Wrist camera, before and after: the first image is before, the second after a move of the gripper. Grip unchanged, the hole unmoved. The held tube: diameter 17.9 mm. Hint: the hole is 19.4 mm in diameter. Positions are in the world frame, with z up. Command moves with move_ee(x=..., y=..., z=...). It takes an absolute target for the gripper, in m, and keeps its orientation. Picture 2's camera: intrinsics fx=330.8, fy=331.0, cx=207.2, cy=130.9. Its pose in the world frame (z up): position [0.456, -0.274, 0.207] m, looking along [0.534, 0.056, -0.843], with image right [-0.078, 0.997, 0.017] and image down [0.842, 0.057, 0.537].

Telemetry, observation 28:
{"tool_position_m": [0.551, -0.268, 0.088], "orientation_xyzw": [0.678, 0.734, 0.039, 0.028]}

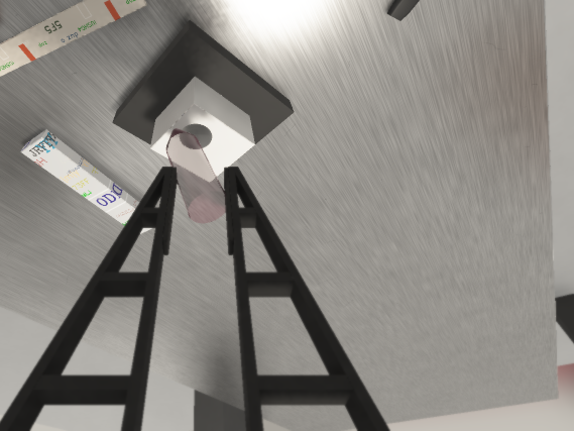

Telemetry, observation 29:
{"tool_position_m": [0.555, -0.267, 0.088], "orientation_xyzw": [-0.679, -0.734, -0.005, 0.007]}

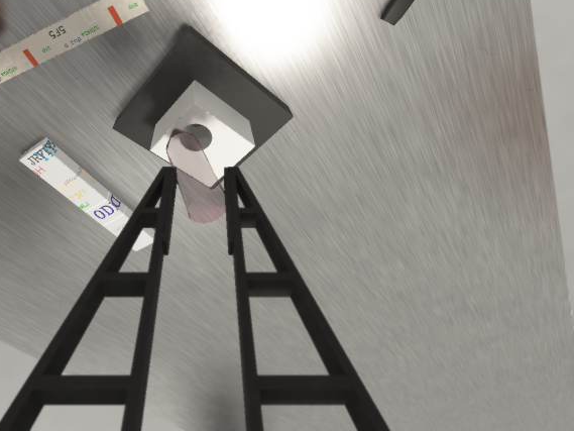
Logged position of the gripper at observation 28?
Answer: [0.551, -0.268, 0.088]

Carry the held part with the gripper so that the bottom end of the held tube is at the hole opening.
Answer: move_ee(x=0.561, y=-0.255, z=0.085)
